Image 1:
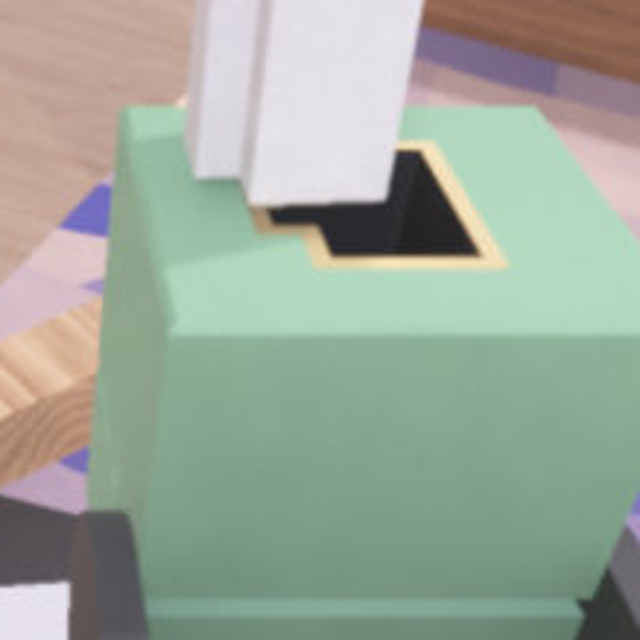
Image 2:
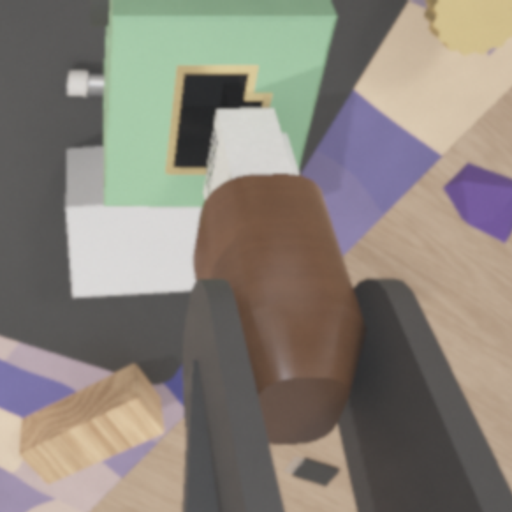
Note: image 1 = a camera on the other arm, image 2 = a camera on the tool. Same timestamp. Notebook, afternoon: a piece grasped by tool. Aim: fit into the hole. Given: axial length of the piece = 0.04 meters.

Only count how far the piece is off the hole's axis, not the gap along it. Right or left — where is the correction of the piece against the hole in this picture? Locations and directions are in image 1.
Right

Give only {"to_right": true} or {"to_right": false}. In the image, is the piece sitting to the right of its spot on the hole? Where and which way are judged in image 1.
{"to_right": false}

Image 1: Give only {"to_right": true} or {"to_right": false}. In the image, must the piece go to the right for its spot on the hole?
{"to_right": true}

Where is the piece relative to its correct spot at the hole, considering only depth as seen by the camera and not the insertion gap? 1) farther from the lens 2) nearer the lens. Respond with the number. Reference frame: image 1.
1

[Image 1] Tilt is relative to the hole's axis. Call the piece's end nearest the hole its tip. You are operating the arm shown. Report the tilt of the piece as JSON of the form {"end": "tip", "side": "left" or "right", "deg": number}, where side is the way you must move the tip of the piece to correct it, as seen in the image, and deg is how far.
{"end": "tip", "side": "left", "deg": 2}
